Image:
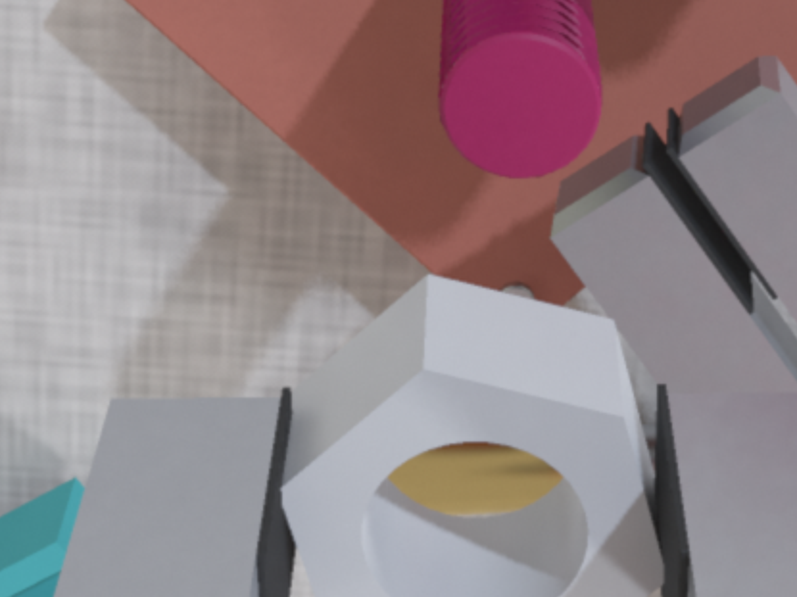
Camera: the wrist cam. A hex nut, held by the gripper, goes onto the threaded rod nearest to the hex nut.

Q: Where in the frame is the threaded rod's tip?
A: (520,108)
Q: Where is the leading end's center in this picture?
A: (475,430)
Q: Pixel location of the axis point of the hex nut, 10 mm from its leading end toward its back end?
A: (475,507)
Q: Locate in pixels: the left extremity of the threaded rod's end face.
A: (444,109)
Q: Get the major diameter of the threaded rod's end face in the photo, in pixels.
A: 152 px
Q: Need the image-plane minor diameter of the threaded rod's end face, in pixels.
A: 136 px
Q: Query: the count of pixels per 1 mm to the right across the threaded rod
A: 10.5
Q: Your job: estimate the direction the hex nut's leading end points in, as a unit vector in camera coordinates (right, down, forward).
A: [-0.01, -0.40, 0.92]
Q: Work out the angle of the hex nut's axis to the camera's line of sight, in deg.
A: 34°
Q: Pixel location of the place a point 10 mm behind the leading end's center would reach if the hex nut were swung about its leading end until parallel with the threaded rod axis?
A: (475,507)
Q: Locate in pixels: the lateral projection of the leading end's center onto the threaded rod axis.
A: (529,341)
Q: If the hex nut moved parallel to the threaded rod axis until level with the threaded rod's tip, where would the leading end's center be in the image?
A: (477,185)
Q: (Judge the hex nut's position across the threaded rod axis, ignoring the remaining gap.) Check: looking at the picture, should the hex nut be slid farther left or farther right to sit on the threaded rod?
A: Farther right
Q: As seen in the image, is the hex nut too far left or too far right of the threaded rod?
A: Too far left
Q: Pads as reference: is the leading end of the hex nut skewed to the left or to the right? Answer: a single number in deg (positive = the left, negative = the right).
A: 0
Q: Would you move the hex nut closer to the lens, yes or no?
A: Yes
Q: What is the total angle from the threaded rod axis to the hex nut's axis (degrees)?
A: 0°
